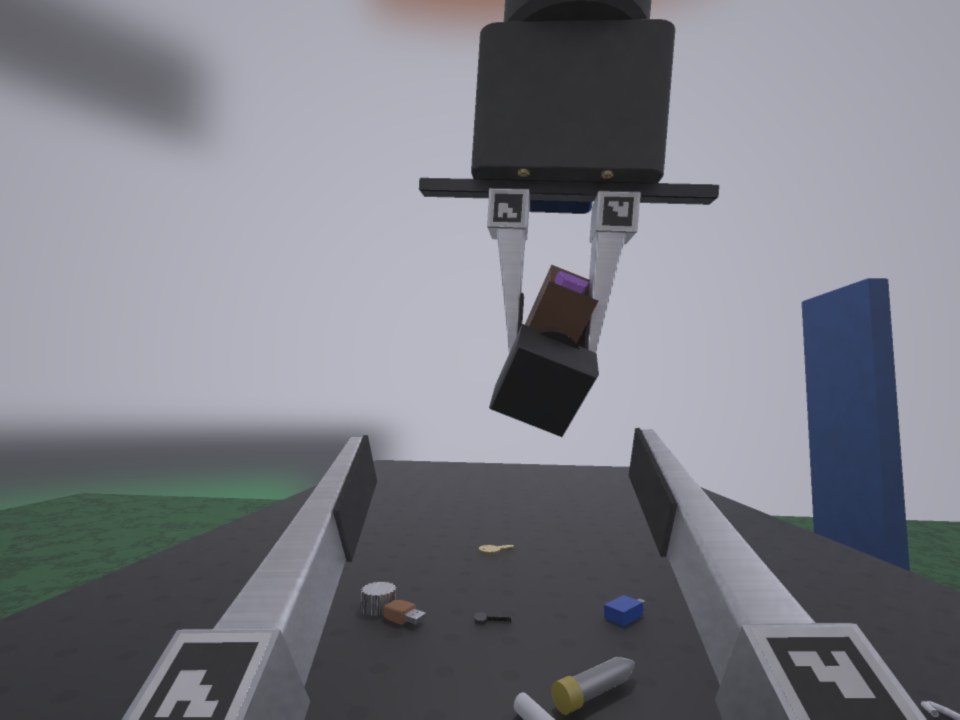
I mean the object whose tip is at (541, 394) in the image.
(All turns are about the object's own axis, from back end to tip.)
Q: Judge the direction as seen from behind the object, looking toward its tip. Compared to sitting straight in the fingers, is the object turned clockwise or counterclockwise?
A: Counterclockwise

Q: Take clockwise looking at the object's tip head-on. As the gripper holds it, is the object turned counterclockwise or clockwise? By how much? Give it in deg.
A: Clockwise, 19°

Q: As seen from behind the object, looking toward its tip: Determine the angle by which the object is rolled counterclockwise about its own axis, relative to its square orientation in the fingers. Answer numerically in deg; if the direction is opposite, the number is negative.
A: 19
